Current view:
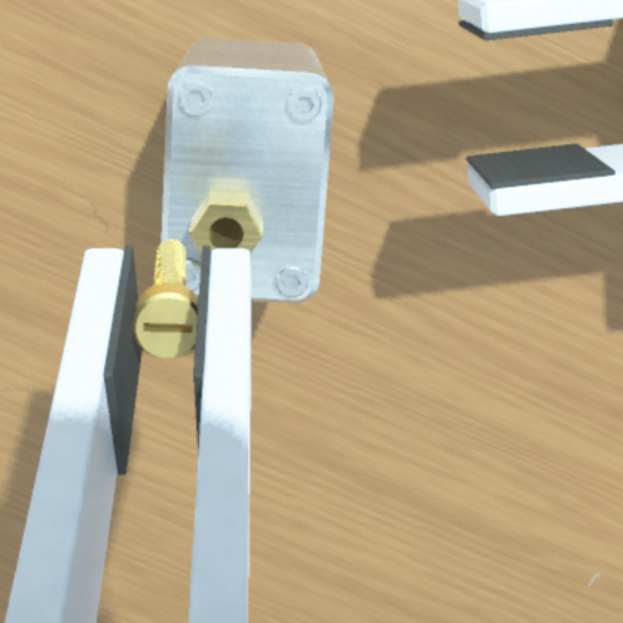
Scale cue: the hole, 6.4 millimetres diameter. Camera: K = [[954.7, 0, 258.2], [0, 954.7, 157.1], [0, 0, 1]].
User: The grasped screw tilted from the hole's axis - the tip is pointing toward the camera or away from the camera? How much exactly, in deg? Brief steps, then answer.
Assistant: If it were straight, the grasped screw would be seen about 20° from end-on
It's seen about 17° from end-on
Its back end leans 20 - 17 = 3° toward the camera, so its tip points away from the camera
Answer: away, 3 degrees
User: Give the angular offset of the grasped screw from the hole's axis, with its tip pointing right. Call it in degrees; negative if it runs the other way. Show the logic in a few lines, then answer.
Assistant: Tip at [171, 252]
30 mm back along its center line: [168, 318]
If it were straight, that would be at [151, 324]
The difference has a component of 15.4 px right
At about 7.32 px/mm, that's 15.4 / 7.32 = 2.1 mm
Its back end leans asin(2.1 / 30) = 4° that way, so its tip points left
Answer: -4
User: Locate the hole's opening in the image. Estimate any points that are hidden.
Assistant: [226, 234]
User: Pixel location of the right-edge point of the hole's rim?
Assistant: [243, 237]
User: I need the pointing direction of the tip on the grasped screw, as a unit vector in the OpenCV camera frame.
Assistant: [-0.08, -0.20, 0.98]
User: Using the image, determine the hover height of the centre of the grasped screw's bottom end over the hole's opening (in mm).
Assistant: 12.8 mm
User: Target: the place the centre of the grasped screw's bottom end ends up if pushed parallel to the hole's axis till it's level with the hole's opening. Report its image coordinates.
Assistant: [177, 229]
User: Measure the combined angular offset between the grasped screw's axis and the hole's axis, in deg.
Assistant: 5 degrees
